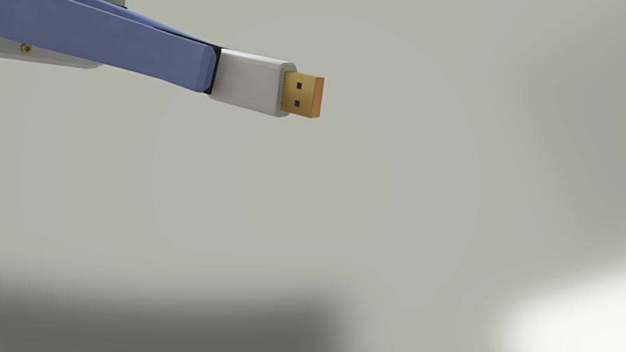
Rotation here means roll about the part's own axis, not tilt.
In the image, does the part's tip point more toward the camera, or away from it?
toward
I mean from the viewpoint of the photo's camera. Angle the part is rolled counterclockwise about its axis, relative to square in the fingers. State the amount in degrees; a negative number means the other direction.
7
